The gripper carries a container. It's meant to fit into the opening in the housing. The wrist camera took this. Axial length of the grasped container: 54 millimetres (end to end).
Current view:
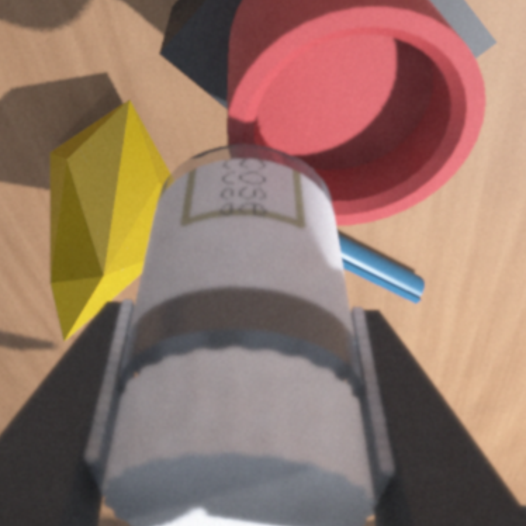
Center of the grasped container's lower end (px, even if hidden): [244, 209]
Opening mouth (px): [352, 134]
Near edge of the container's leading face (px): [229, 148]
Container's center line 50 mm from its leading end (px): [237, 470]
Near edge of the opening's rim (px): [347, 41]
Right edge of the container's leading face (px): [320, 200]
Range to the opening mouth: 9.6 cm
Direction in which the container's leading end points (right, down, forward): [0.05, -0.67, 0.74]
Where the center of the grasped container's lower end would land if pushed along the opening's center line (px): [243, 203]
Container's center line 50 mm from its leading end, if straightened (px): [247, 468]
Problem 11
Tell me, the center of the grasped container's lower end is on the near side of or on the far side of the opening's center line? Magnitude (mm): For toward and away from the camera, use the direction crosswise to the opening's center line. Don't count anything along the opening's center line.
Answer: Far side, 12.7 mm
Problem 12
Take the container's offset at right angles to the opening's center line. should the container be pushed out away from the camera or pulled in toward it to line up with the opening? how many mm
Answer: pulled in toward the camera, 12.7 mm
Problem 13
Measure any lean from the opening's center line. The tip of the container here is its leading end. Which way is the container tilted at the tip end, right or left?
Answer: Right
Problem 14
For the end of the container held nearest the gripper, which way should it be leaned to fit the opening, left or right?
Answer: right
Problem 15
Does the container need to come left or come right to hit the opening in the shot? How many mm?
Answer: Right, 22.2 mm
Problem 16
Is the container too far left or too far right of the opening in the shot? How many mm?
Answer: Left, 22.2 mm
